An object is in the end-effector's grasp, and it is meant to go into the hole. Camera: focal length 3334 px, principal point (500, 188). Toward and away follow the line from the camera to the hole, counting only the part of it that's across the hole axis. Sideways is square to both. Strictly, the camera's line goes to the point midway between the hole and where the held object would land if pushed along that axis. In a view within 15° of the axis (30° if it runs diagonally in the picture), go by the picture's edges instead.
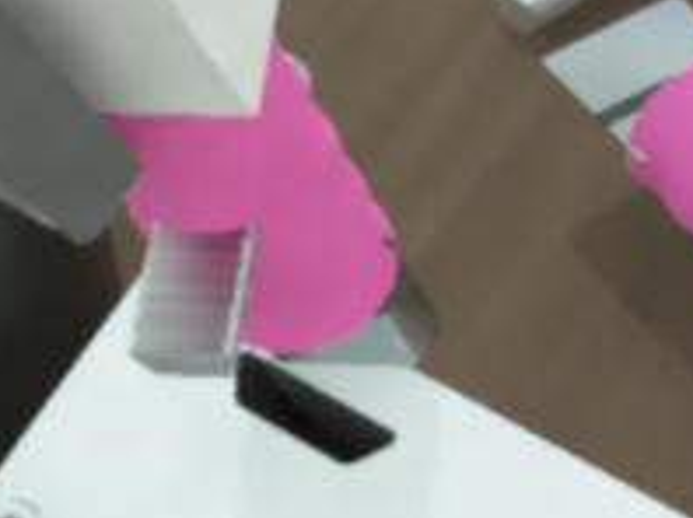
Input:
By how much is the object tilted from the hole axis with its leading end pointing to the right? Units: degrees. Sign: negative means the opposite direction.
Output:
-3
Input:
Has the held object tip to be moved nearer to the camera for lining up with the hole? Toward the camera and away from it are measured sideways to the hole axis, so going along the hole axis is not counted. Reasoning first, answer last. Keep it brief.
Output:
Leading end at (347, 345), hole at (304, 412)
Gap along the axis ≈ 0.9 mm
Pushed straight in, it lands at (352, 350)
Its miss has a component of 15.7 px further from the camera
Scale that way ≈ 10.24 px/mm
Offset = 15.7 / 10.24 = 1.5 mm
Answer: Yes
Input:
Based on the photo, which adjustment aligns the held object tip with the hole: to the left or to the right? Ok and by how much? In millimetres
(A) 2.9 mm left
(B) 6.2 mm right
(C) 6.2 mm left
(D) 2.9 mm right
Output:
C
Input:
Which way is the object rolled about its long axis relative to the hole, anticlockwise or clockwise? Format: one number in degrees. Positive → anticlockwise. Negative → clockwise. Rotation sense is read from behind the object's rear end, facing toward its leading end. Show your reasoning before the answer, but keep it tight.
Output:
Across its leading end, its midline runs from (260, 342) to (436, 348)
Matched to the hole, that would run from (277, 304) to (420, 387)
So it's rolled about 27° anticlockwise
Answer: +27
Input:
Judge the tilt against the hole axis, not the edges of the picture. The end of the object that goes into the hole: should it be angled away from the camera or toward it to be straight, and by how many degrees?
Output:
Toward the camera, 6°
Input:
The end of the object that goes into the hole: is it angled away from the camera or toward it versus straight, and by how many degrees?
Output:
Away from the camera, 6°
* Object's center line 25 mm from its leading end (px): (258, 211)
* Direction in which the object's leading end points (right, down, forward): [0.22, 0.44, 0.87]
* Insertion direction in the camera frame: [0.33, 0.47, 0.82]
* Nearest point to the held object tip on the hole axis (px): (300, 407)
